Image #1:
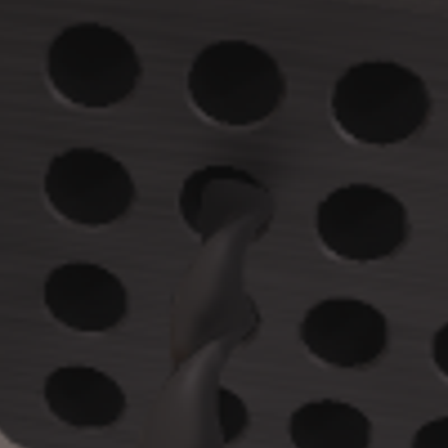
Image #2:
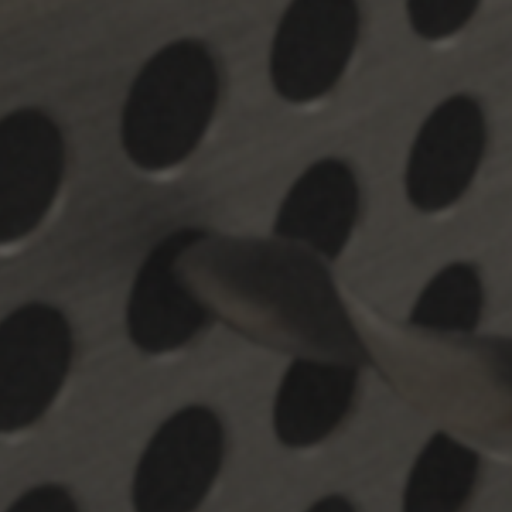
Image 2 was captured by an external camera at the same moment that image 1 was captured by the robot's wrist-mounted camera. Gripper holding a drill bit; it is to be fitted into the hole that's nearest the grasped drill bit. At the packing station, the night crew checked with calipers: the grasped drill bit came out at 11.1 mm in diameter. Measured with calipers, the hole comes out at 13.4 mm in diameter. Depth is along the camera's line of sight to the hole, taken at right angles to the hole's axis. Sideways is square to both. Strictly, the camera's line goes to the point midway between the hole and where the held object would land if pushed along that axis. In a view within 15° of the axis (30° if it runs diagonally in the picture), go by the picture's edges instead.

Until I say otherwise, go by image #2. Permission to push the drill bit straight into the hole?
No. Move the drill bit 4 mm toward the bottom of the picture. Then slide it straight in.

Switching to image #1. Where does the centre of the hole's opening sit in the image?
[223, 208]

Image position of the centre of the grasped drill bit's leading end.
[240, 196]

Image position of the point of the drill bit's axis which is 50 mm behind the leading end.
[190, 417]

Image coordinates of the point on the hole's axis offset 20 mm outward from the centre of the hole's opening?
[204, 285]

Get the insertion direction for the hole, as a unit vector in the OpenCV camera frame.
[0.06, -0.64, 0.77]

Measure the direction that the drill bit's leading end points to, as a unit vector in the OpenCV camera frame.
[0.06, -0.64, 0.77]

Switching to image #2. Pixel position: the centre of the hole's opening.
[179, 294]

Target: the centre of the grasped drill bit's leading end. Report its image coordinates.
[209, 259]

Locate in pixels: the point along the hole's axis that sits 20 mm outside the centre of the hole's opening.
[325, 364]

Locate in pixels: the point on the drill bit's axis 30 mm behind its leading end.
[435, 365]

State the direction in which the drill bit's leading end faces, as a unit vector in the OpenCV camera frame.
[-0.72, -0.28, 0.63]

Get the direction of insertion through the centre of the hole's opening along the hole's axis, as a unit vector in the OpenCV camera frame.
[-0.72, -0.28, 0.63]

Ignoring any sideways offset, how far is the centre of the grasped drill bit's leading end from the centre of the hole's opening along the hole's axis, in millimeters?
2 mm

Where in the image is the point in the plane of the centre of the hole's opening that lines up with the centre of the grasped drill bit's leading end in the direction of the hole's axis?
[197, 253]

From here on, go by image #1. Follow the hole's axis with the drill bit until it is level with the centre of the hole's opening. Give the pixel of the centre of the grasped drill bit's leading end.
[242, 190]
